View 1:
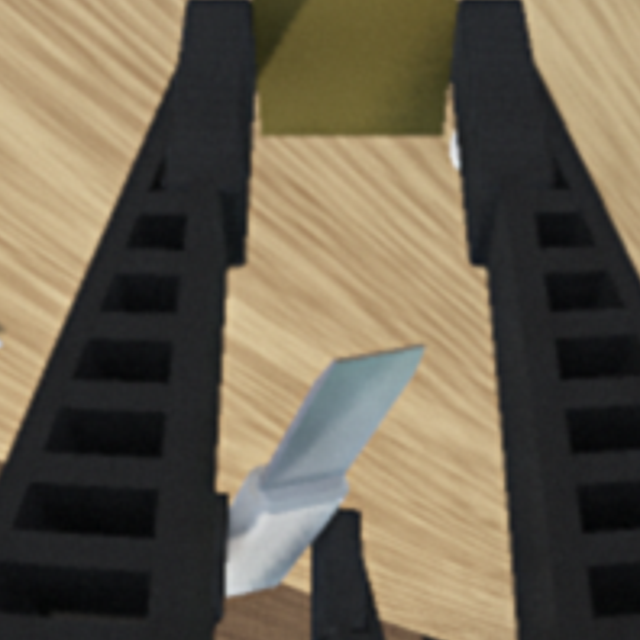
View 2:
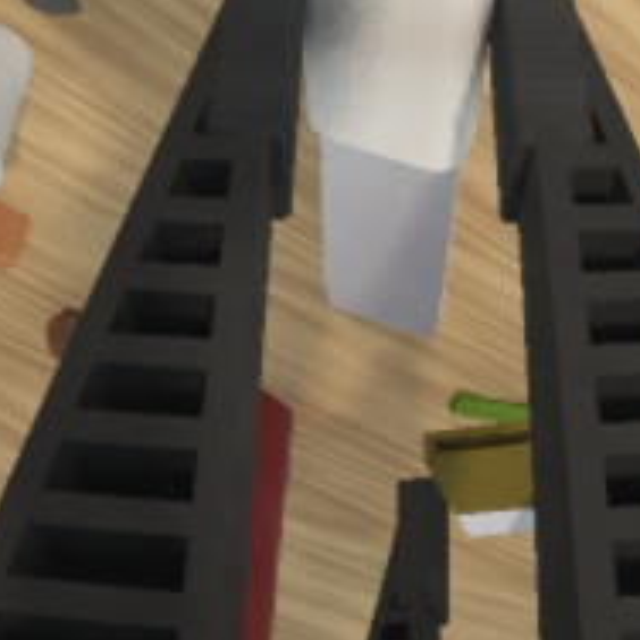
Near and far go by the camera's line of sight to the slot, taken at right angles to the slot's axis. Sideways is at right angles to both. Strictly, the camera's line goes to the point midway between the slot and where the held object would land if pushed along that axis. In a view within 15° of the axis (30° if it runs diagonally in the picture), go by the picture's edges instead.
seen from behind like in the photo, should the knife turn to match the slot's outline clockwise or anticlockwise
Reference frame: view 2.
anticlockwise
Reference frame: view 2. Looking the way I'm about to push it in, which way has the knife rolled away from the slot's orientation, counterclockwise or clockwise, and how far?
Clockwise, 21°.
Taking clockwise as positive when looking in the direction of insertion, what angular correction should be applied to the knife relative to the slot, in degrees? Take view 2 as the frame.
-21°
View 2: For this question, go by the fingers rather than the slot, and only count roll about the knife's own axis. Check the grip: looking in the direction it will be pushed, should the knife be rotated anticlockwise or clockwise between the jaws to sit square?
It should be rotated anticlockwise between the jaws.
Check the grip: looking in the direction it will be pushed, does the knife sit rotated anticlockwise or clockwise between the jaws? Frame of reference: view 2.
It sits rotated clockwise between the jaws.
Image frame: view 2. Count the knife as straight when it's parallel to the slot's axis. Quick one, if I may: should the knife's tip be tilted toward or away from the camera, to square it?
Toward
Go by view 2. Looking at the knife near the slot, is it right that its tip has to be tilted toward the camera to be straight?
Yes
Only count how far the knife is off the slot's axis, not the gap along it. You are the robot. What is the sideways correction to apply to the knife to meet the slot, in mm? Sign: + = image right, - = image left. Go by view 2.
+6.3 mm
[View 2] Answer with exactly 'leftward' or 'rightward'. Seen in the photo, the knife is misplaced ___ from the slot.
leftward
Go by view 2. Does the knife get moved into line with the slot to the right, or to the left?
right
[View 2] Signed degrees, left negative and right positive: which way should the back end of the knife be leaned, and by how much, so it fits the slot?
-15°
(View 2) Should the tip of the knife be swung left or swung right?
It should be swung right.
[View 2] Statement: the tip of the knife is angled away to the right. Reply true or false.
false
